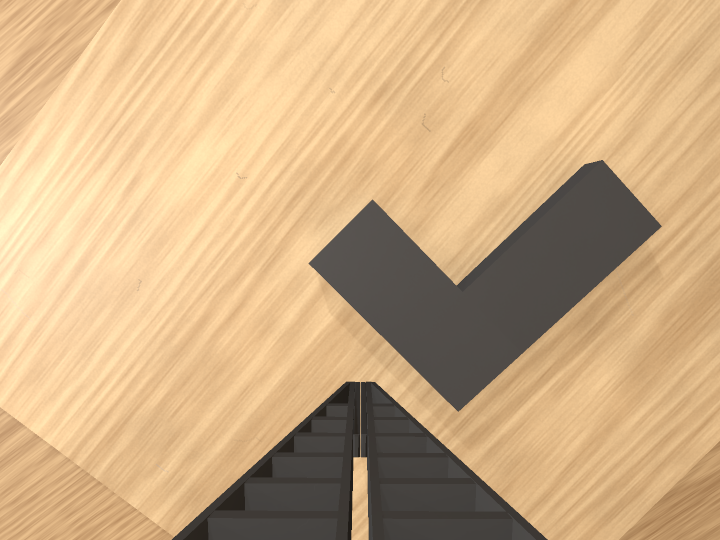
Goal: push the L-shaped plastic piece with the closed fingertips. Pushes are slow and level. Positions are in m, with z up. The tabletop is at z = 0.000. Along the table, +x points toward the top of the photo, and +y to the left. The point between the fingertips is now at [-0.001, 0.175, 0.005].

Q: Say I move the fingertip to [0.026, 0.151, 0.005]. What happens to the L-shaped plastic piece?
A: It slides along with almost no turn.

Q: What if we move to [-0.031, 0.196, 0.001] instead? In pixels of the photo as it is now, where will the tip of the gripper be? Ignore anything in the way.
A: [305, 463]

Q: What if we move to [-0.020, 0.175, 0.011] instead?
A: [360, 449]

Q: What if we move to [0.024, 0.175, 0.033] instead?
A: [360, 346]
